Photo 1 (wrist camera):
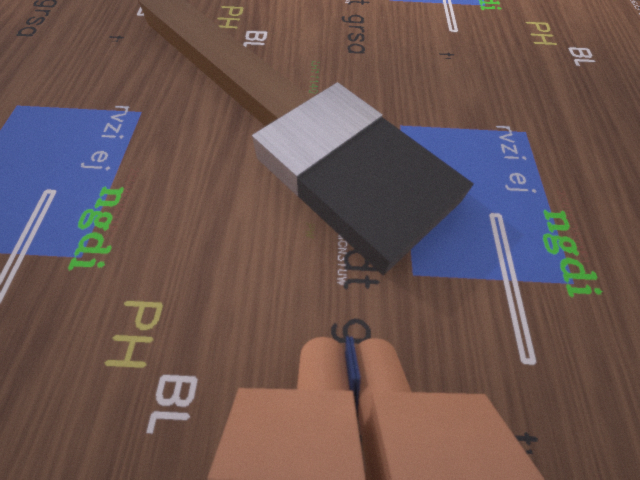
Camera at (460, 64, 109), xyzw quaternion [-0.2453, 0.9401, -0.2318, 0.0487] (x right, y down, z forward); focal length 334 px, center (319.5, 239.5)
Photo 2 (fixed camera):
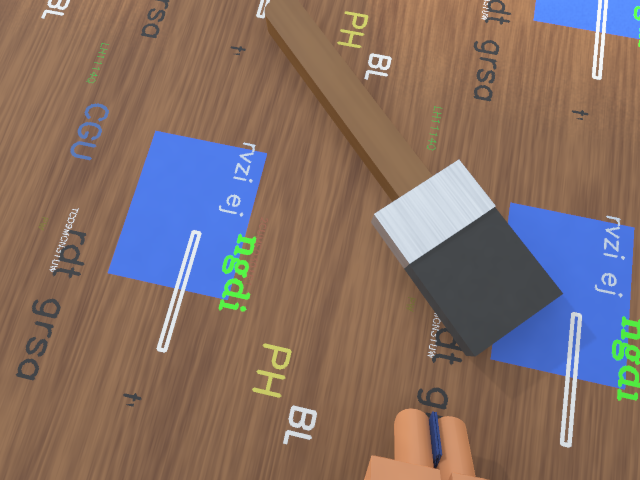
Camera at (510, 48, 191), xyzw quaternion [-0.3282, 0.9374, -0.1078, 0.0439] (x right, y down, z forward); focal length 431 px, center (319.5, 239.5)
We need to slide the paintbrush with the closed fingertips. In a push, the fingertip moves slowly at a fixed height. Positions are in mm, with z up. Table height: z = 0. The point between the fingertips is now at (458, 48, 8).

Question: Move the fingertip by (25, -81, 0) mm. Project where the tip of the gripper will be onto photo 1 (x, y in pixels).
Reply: (383, 143)

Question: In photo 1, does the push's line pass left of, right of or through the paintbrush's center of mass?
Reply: Right of it

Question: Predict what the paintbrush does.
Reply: It slides, and turns counterclockwise by about 20° (seen from above).
